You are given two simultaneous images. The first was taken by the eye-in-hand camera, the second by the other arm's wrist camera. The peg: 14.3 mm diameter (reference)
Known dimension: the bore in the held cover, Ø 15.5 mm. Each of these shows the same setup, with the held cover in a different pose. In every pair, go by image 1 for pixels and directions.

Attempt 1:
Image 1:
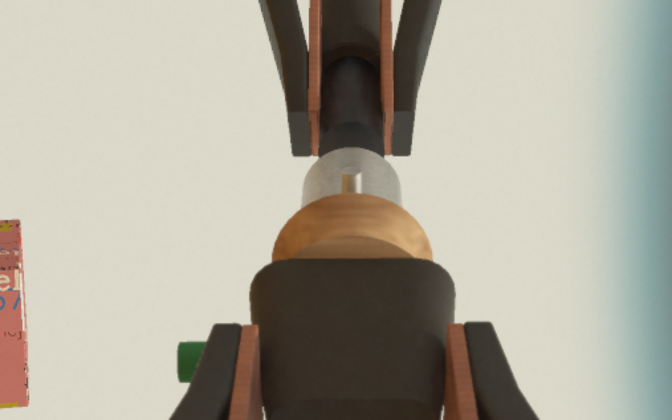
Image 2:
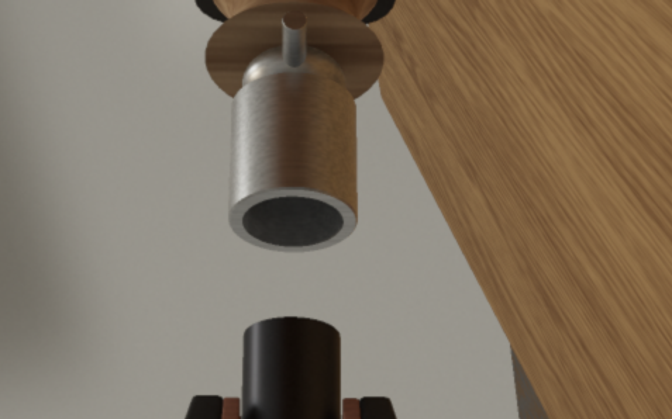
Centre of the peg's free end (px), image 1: (351, 153)

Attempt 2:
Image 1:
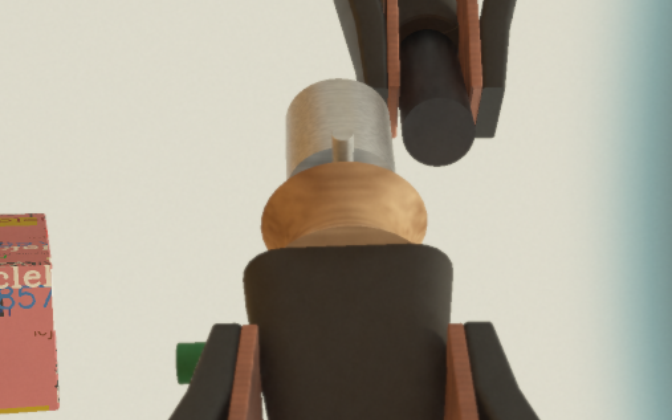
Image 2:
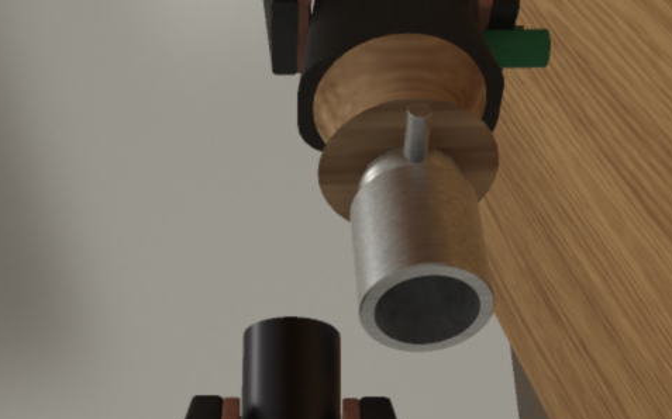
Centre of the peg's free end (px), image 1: (438, 133)
